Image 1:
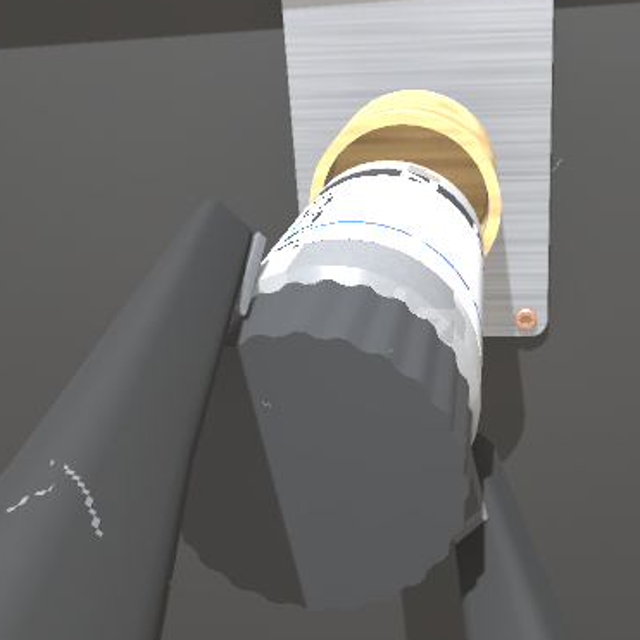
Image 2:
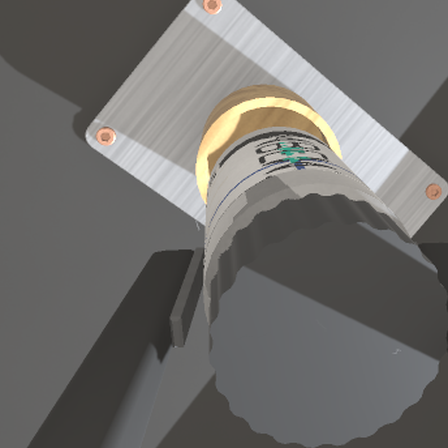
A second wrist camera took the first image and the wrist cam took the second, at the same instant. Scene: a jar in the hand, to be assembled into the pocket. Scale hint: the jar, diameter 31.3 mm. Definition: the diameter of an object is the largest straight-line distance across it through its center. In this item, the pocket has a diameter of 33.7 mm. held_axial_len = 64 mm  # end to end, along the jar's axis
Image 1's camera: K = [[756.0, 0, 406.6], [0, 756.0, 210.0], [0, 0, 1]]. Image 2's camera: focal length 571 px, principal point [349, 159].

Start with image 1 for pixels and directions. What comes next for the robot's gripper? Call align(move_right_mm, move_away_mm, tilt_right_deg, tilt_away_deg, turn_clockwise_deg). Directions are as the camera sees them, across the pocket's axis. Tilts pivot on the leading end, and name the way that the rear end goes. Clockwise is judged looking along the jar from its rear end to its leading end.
align(0.2, -0.3, 2, 0, 0)
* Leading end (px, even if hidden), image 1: [393, 246]
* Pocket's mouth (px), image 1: [404, 207]
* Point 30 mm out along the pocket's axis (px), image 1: [390, 261]
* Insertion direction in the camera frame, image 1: [0.07, -0.30, 0.95]
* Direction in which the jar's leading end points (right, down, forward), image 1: [0.11, -0.29, 0.95]
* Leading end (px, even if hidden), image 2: [277, 193]
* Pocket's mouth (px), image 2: [271, 169]
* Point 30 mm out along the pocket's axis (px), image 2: [280, 205]
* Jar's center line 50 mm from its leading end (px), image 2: [315, 288]
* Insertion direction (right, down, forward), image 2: [-0.20, -0.24, 0.95]
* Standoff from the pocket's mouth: 22 mm
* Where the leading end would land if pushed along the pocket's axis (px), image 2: [270, 168]
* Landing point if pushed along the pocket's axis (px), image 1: [403, 208]
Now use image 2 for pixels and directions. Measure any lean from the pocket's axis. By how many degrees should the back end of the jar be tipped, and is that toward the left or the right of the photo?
2°, toward the left.
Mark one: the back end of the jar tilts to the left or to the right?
right
